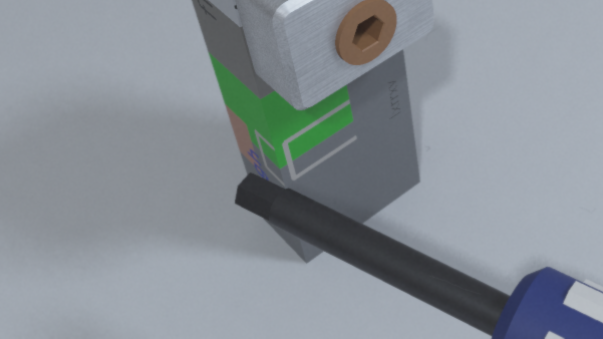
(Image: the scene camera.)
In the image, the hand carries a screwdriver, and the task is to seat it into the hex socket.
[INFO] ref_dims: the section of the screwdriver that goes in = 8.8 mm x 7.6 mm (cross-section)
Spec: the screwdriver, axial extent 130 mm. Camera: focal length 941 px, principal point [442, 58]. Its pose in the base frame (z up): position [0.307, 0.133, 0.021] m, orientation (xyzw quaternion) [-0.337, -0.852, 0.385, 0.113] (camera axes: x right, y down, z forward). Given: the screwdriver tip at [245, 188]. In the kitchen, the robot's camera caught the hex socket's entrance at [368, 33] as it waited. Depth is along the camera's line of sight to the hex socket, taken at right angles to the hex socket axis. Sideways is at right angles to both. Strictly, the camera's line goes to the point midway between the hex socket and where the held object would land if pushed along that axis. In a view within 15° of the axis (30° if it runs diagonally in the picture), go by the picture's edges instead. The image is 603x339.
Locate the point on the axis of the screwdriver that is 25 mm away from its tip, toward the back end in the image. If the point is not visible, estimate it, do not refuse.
[337, 234]

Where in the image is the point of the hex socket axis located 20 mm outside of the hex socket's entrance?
[424, 75]

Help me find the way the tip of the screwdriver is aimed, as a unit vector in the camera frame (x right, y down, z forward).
[-0.87, -0.34, 0.37]

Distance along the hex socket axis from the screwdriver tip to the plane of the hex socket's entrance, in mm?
4 mm

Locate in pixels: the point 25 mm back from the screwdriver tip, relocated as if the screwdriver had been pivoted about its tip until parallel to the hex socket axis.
[310, 255]

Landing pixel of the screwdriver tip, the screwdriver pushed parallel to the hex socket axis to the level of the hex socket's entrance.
[235, 178]

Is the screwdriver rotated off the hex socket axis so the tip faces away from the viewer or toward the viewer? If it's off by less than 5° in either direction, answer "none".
Toward

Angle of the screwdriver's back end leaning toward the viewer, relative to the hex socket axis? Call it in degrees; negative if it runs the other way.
-11

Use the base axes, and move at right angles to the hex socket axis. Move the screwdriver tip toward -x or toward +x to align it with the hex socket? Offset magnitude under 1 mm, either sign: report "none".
-x

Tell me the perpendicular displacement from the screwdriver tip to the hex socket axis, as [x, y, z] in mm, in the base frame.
[-41.3, 0.0, 17.6]

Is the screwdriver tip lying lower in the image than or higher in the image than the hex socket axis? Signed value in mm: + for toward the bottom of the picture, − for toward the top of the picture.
45

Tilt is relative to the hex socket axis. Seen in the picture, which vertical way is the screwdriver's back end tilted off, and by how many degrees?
Up, 15°

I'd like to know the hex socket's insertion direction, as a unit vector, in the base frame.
[0.00, -1.00, 0.00]

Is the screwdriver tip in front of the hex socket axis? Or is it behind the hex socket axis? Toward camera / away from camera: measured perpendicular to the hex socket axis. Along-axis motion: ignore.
In front

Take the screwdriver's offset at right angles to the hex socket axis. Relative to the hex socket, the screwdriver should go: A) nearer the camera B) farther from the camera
B

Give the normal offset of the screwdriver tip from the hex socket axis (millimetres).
45
